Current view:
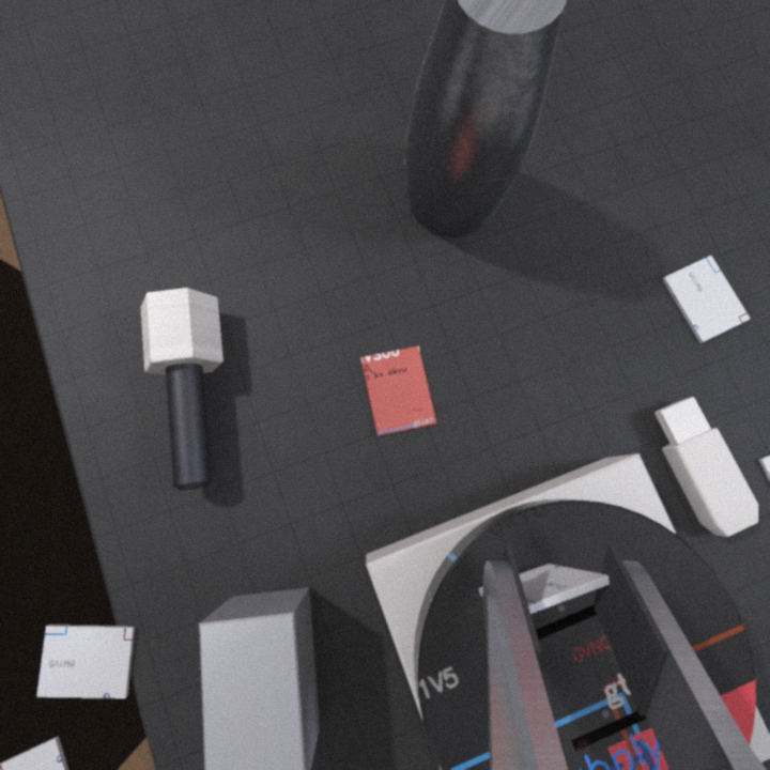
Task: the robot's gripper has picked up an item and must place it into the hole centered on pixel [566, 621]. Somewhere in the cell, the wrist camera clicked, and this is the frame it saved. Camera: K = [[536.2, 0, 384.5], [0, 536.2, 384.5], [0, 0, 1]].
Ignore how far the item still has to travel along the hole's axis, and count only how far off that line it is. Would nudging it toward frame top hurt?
Yes

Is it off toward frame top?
Yes

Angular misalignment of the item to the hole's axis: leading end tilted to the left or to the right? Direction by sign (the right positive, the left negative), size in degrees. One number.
-9

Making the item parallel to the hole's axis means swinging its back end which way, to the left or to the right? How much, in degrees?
Left, 9 degrees
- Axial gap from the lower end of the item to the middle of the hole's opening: 2.7 mm
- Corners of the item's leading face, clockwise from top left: [478, 588], [548, 563], [550, 570], [480, 595]

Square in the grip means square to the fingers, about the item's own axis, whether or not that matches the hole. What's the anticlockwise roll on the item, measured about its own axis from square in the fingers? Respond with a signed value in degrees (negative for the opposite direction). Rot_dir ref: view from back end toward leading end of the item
+16

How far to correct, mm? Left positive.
-16.0 mm

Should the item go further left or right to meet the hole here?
right

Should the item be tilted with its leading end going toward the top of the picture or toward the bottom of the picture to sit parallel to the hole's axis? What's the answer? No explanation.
Up

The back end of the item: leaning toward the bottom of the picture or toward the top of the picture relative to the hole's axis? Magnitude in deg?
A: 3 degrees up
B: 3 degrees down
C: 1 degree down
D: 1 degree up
A

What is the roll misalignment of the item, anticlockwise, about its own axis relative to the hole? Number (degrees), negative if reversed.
-5

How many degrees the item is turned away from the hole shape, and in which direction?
5° clockwise
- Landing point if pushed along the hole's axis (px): [512, 577]
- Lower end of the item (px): [515, 579]
